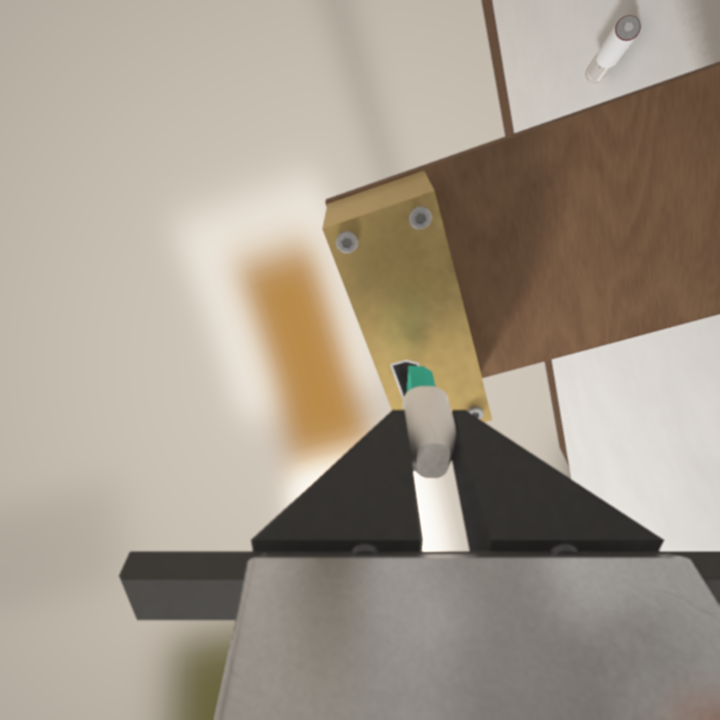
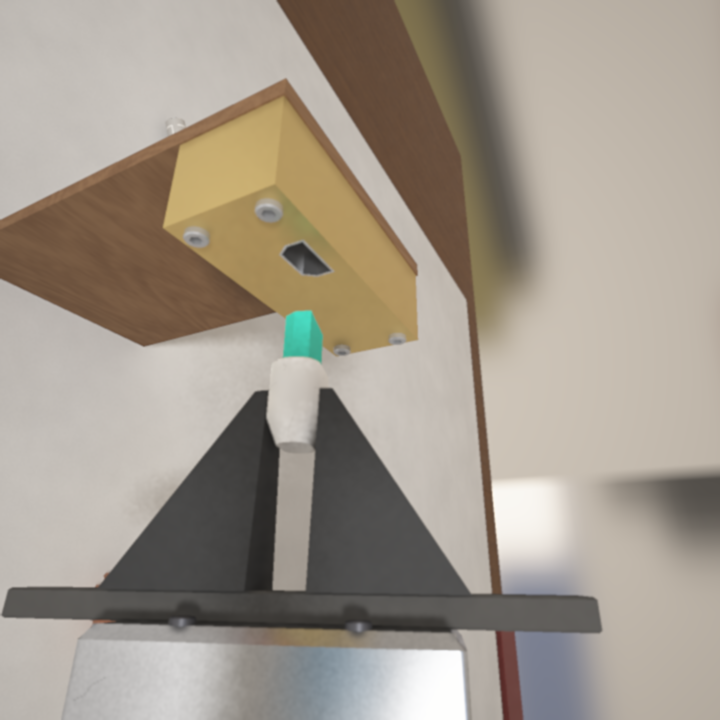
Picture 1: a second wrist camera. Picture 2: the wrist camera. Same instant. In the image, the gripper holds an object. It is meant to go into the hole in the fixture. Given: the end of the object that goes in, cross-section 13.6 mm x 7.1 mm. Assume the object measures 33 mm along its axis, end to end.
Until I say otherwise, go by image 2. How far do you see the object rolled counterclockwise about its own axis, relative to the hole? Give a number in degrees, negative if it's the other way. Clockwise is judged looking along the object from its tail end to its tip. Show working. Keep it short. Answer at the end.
Across its tip, its midline runs from [291, 324] to [317, 322]
Matched to the hole, that would run from [292, 326] to [315, 320]
So it's rolled about 19° clockwise
=> -19
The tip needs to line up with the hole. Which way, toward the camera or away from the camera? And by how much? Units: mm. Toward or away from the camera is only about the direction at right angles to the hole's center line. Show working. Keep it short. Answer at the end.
Image 2: tip at [304, 323], hole at [305, 260]
Image 1: tip at [419, 384], hole at [409, 379]
Let g be the gap along the axis, d the offset away from image 2's camera, and s the offset to the right in image 2
s ≈ 0.8 mm
In image 2 it looks 16.0 mm out along the axis: 0.82 g + 0.57 d = 16.0
In image 1 it looks 2.0 mm out along the axis: 0.57 g - 0.74 d - 0.36 s = 2.0
Solving: g = 14.1 mm, d = 7.8 mm
=> 7.8 mm toward
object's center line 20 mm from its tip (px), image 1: [426, 427]
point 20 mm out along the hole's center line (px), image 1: [415, 416]
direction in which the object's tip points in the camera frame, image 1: [0.00, -0.53, 0.85]
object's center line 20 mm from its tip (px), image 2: [299, 395]
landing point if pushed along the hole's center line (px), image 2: [307, 277]
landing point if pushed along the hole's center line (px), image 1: [414, 359]
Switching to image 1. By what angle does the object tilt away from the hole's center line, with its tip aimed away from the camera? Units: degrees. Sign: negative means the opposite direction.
0
